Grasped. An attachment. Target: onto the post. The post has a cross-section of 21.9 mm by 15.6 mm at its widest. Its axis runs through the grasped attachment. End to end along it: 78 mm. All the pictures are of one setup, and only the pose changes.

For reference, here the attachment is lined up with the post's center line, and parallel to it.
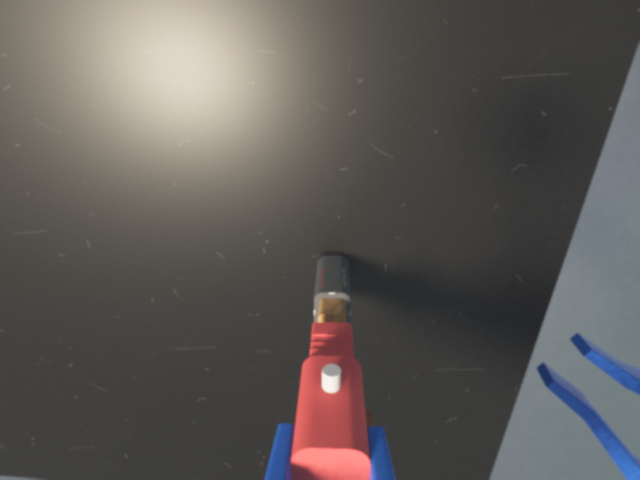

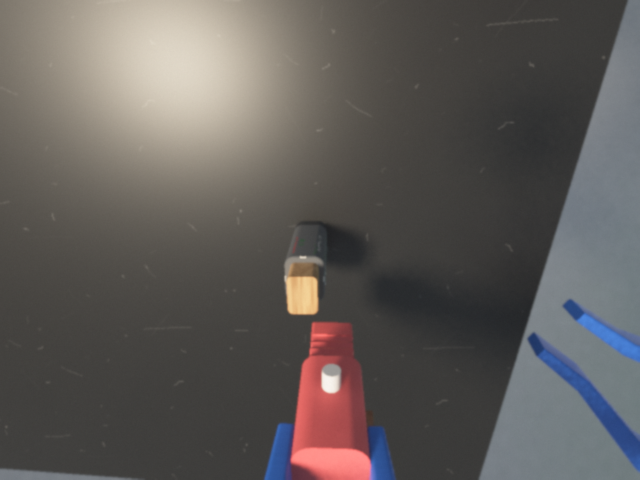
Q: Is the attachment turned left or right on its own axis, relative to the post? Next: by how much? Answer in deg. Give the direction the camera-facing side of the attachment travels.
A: Right, 1°
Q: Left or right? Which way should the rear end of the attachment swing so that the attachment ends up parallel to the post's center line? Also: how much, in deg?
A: 0°
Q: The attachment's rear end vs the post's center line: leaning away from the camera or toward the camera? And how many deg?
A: 0°
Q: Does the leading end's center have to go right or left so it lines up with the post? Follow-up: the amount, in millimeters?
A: Left, 18 mm
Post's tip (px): (302, 295)
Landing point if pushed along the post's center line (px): (331, 338)
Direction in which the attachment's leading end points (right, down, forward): [0.04, -0.36, 0.93]

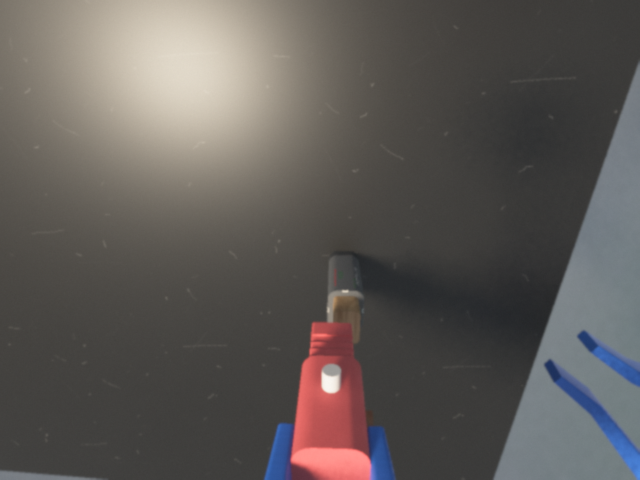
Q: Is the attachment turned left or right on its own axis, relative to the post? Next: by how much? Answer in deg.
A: 0°
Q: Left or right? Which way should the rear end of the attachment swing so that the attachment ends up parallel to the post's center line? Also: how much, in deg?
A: 0°
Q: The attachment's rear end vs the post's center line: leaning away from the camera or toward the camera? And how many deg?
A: 0°
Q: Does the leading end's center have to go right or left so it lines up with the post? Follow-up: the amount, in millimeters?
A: Right, 8 mm
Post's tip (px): (346, 327)
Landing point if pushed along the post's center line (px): (332, 324)
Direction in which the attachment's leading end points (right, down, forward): [0.04, -0.36, 0.93]

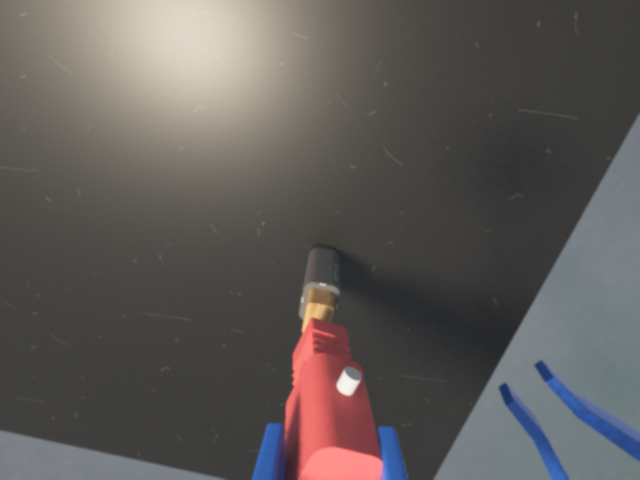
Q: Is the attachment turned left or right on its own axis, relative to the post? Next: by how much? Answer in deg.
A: Right, 12°
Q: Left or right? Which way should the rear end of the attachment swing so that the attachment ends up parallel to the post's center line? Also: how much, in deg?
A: Left, 6°
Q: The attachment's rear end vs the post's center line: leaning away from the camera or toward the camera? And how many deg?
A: Away, 1°
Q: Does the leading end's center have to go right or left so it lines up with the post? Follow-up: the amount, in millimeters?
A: Left, 2 mm
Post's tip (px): (317, 320)
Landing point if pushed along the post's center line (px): (320, 323)
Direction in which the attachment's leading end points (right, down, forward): [-0.06, -0.38, 0.92]

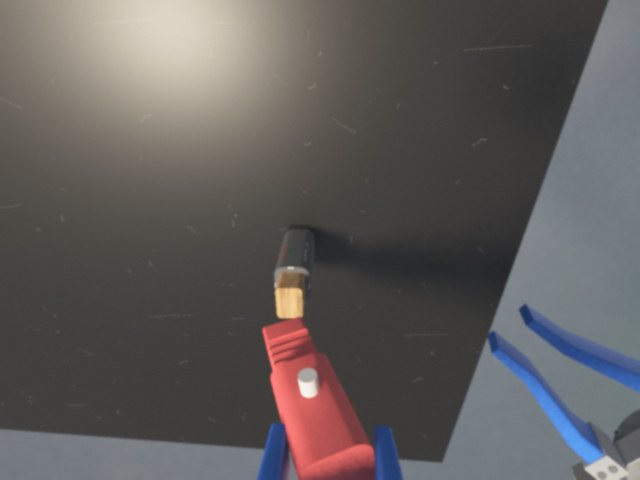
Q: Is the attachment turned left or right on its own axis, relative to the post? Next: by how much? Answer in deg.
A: Left, 7°
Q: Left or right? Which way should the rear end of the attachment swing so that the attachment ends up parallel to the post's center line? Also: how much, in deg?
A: Left, 20°
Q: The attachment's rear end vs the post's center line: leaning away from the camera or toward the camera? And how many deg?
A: Toward, 6°
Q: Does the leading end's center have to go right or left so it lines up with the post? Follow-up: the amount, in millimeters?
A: Left, 2 mm
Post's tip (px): (289, 303)
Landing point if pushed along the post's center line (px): (292, 304)
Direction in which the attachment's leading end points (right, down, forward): [-0.32, -0.40, 0.86]

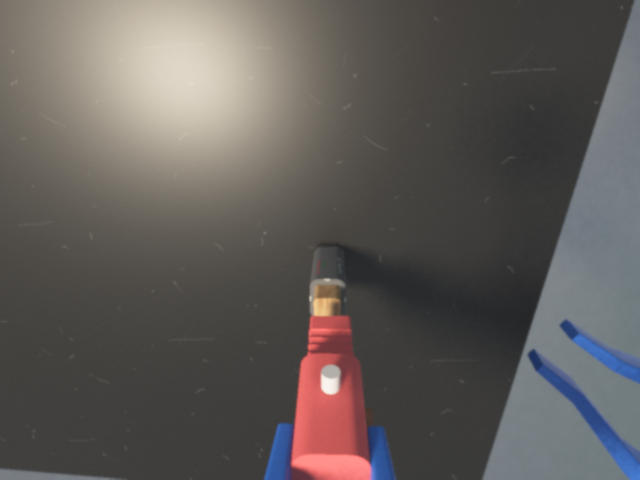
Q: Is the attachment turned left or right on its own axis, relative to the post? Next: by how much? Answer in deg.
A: 0°
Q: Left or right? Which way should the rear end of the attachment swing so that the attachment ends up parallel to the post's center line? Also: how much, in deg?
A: Left, 1°
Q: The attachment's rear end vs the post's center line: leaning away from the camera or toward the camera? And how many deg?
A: Away, 5°
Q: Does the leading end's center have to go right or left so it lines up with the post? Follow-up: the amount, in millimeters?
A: Left, 2 mm
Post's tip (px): (327, 315)
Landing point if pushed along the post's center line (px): (330, 315)
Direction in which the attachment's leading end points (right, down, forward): [0.03, -0.43, 0.90]

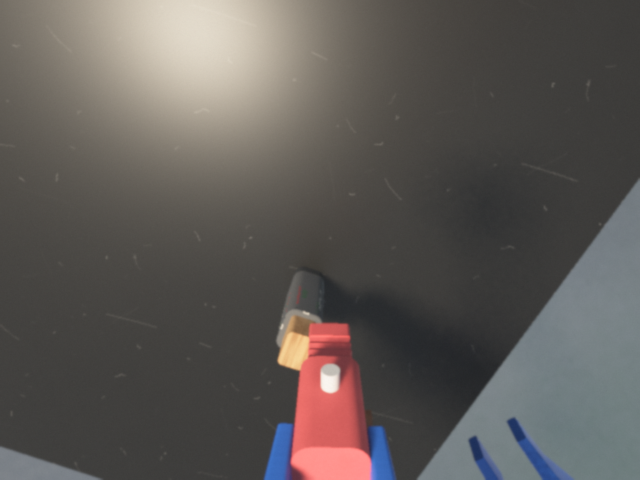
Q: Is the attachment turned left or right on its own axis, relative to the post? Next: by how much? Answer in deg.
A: Left, 20°
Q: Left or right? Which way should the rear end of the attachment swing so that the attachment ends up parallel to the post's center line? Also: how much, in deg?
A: Left, 1°
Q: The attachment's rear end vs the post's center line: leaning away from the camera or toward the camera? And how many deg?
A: Away, 1°
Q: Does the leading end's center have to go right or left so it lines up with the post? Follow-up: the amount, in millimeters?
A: Left, 17 mm
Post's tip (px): (296, 351)
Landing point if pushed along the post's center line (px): (329, 344)
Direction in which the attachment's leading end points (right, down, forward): [0.02, -0.35, 0.94]

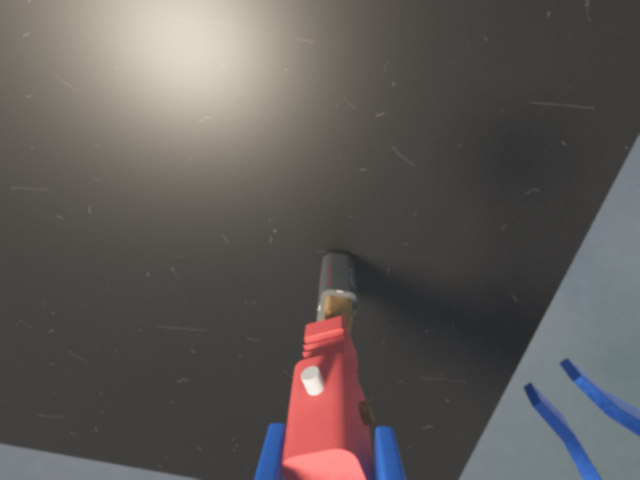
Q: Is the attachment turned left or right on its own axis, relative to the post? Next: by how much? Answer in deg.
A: Left, 26°
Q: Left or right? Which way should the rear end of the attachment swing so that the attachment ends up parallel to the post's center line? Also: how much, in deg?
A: 0°
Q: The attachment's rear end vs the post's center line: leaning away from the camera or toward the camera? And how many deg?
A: Away, 2°
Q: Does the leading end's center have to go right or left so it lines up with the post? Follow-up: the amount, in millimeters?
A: Right, 3 mm
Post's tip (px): (336, 328)
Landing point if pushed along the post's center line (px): (331, 326)
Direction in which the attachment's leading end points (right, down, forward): [0.04, -0.40, 0.92]
